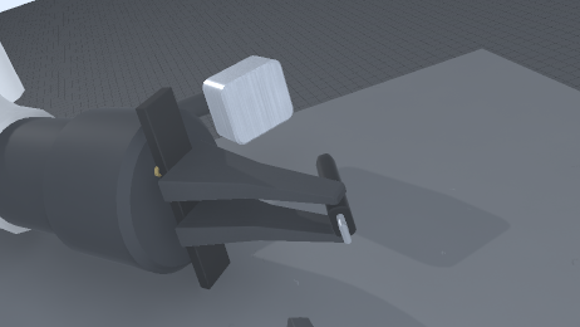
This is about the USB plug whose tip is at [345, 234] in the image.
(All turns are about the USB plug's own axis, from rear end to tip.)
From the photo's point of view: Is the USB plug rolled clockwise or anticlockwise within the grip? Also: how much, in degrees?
5° anticlockwise

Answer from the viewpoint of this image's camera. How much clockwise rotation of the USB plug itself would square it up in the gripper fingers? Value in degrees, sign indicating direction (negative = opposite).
5

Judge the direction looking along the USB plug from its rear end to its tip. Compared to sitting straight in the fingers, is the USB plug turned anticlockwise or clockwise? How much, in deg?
5° clockwise
